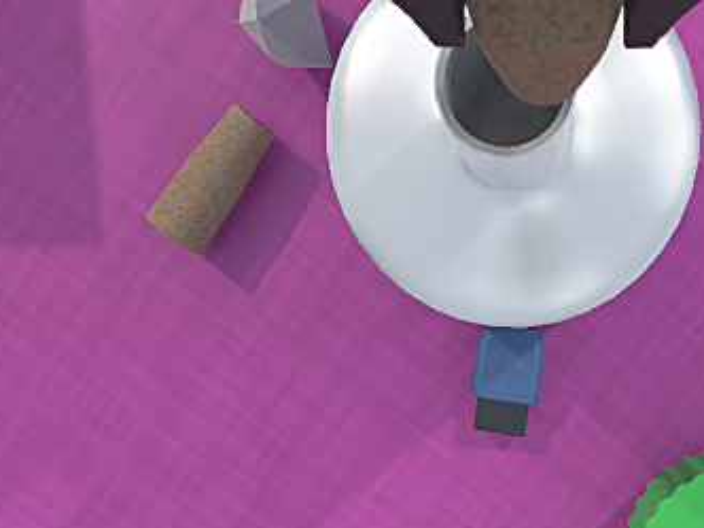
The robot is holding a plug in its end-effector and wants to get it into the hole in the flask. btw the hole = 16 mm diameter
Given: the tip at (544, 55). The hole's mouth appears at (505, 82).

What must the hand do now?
Shift the plug 5 mm to the left and 2 mm toward the bottom of the picture. Then push it straight in.
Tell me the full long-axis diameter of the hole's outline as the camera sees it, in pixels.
131
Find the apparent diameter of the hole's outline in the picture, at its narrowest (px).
122
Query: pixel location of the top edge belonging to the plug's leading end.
(544, 4)
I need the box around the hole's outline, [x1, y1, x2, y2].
[444, 16, 566, 146]
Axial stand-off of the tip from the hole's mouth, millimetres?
Unclear from nearly end-on: roughly 3 to 18 mm. A look from the side would settle it.
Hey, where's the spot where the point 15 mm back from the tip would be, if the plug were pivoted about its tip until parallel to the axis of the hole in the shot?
(545, 23)
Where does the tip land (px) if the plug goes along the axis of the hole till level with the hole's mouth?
(543, 65)
